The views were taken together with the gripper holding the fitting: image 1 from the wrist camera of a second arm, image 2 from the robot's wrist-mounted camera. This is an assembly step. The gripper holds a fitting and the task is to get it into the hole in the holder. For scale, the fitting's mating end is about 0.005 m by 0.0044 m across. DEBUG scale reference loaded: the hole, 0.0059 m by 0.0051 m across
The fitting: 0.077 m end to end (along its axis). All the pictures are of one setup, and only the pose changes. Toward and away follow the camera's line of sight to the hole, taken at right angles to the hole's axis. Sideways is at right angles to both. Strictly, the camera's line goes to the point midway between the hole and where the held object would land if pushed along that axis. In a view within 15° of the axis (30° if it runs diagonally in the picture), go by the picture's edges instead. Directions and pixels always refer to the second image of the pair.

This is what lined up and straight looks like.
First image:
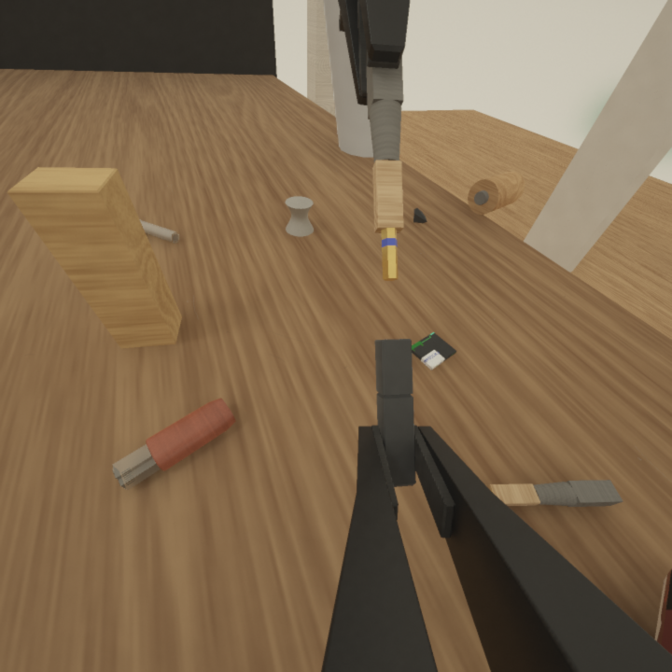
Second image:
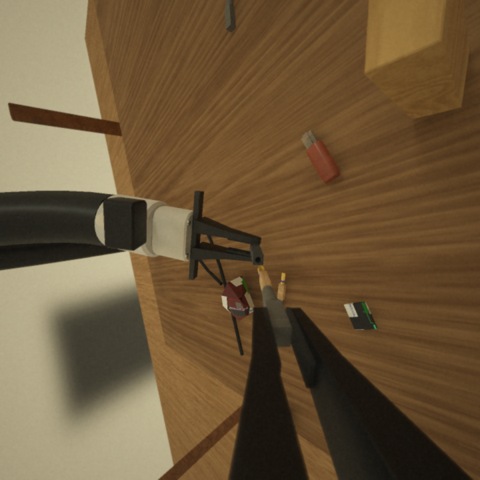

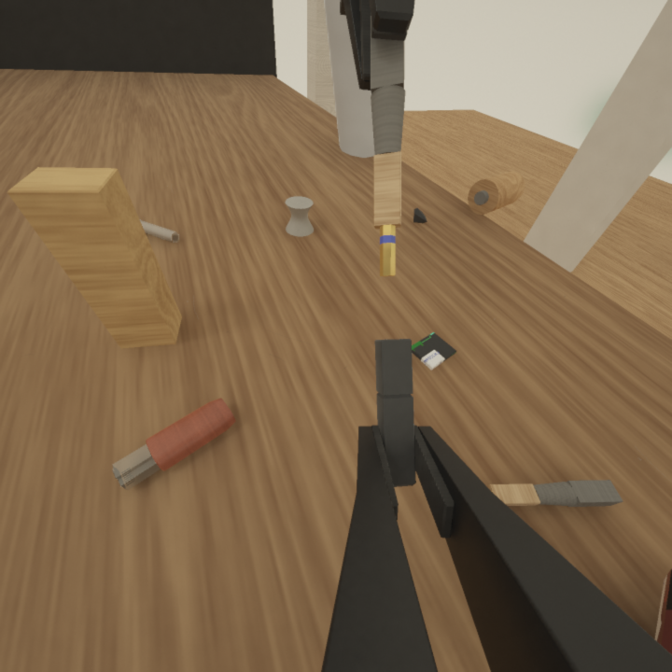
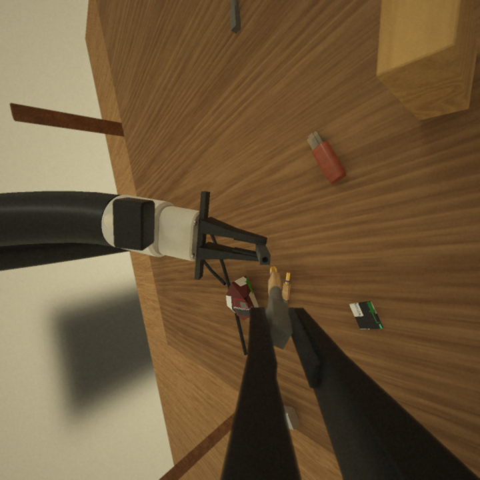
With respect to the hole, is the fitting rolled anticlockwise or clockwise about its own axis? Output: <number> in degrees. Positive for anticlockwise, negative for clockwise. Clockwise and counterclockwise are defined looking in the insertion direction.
-21
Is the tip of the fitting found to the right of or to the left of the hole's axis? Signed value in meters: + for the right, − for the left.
0.0031
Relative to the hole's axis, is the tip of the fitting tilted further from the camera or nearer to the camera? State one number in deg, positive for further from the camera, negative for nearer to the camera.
4
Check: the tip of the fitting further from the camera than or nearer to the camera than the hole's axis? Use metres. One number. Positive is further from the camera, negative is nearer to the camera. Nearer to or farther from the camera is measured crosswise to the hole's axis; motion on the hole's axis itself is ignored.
0.0014
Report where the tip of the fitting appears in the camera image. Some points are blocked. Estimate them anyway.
(273,269)
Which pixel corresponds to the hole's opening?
(265,259)

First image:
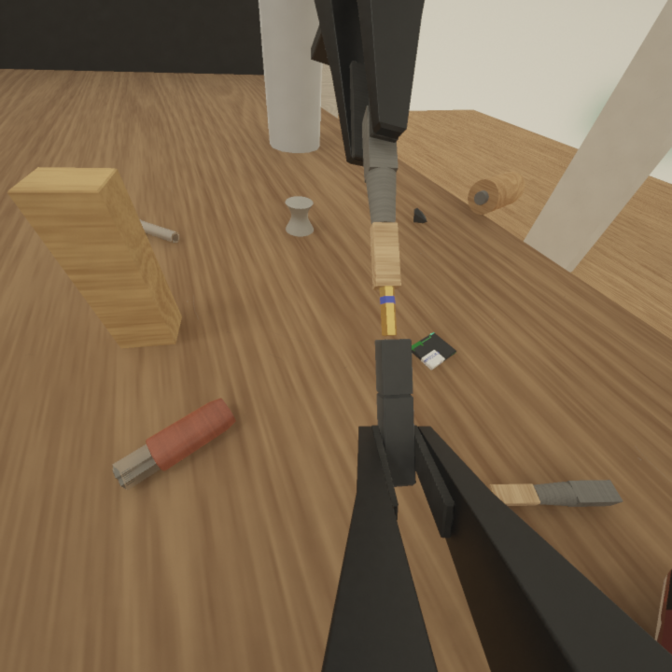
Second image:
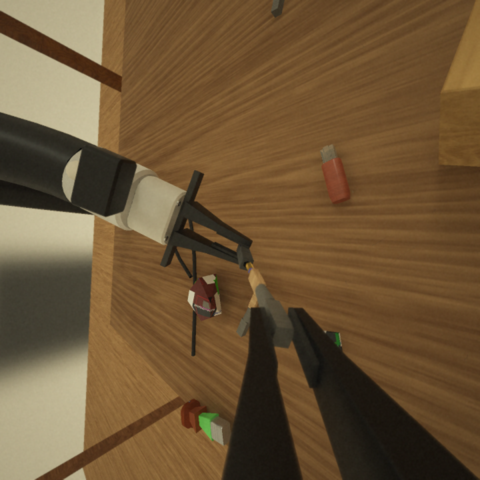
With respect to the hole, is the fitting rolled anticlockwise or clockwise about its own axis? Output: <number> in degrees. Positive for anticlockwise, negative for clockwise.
1
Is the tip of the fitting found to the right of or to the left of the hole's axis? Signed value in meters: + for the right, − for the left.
0.0016
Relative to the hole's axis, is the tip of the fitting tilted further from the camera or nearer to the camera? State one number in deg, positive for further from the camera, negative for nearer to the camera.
-2
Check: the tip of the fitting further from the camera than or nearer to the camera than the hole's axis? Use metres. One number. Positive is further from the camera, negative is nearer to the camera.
0.0005
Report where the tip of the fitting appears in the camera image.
(249,265)
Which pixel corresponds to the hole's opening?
(246,264)

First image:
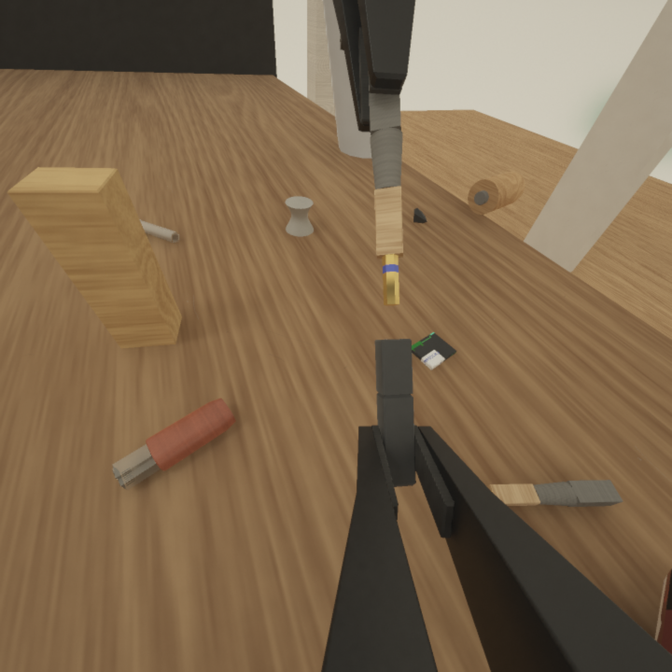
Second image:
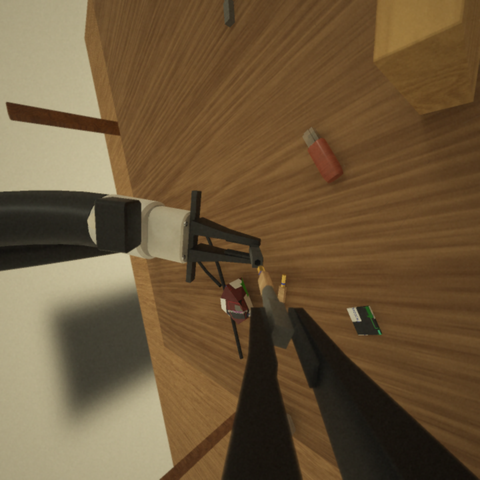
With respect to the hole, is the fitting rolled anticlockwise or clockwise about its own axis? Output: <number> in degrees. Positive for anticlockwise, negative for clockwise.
-19
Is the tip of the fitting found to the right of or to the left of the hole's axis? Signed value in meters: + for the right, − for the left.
0.0010
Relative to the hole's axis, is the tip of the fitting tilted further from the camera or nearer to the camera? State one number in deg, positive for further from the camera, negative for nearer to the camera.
0
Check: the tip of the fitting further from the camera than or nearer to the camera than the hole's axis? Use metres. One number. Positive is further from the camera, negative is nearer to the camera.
0.0008
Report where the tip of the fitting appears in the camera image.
(260,268)
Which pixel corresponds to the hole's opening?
(257,262)

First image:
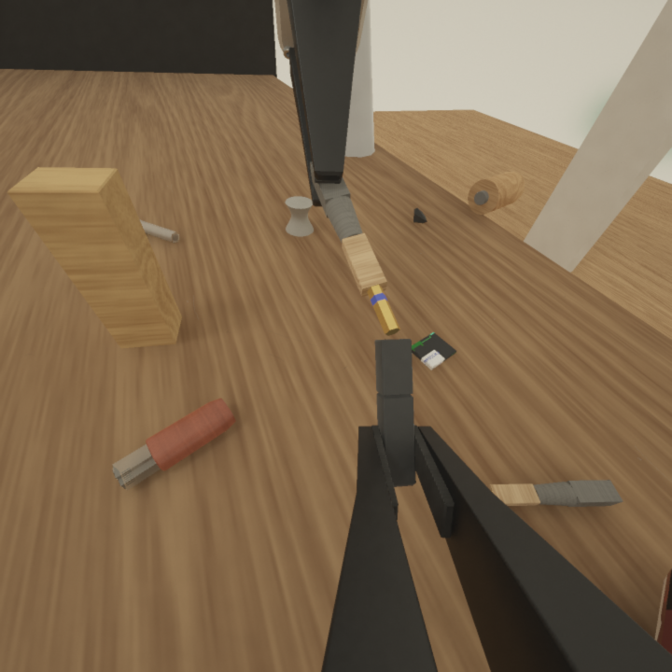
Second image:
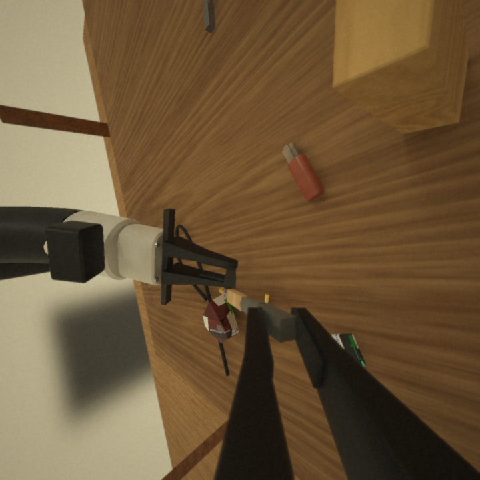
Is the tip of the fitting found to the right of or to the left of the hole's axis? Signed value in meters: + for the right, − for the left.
-0.0060
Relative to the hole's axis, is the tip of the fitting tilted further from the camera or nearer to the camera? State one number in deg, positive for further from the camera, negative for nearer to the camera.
17
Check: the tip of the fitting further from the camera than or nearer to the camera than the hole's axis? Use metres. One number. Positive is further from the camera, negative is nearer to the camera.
-0.0011
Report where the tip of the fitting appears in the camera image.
(221,290)
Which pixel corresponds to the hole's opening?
(229,290)
